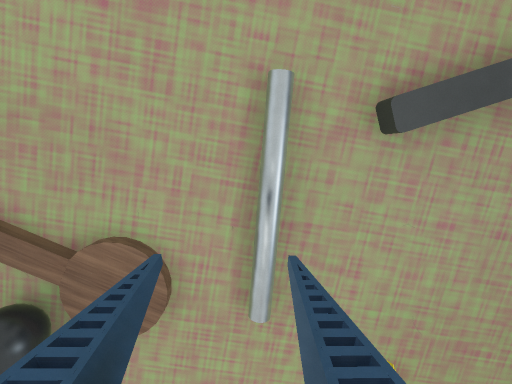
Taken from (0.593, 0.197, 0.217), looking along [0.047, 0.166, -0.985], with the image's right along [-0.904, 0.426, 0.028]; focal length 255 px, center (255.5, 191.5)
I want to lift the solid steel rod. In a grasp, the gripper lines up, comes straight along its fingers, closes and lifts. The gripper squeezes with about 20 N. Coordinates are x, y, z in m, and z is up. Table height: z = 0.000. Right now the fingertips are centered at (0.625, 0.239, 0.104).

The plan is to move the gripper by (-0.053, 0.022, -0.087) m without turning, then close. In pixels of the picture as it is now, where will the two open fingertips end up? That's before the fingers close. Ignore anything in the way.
(269, 208) and (341, 209)

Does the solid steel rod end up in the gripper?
No

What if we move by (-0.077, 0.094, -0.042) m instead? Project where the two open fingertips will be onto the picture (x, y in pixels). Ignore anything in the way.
(351, 303) and (436, 303)

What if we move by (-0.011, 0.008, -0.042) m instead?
(206, 233) and (299, 234)

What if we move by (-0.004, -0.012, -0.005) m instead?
(160, 231) and (283, 232)

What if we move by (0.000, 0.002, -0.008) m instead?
(170, 255) and (287, 256)
